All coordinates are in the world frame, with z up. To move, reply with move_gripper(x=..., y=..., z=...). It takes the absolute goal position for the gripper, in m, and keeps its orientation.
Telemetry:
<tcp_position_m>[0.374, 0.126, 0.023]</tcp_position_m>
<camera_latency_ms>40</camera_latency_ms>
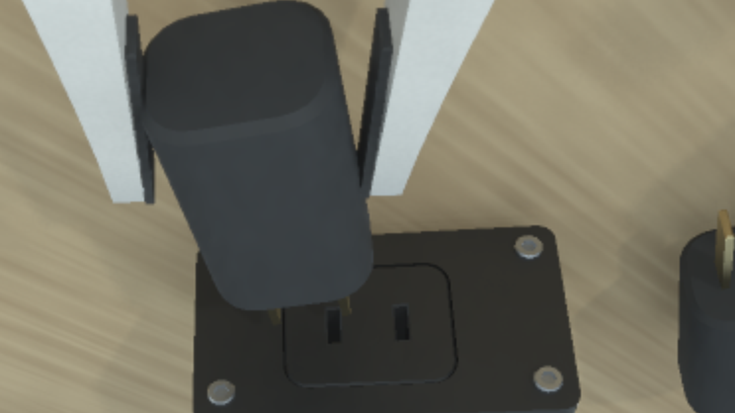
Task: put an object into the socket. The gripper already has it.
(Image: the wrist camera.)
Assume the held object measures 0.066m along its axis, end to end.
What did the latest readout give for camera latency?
40 ms
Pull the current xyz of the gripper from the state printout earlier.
[0.374, 0.126, 0.023]
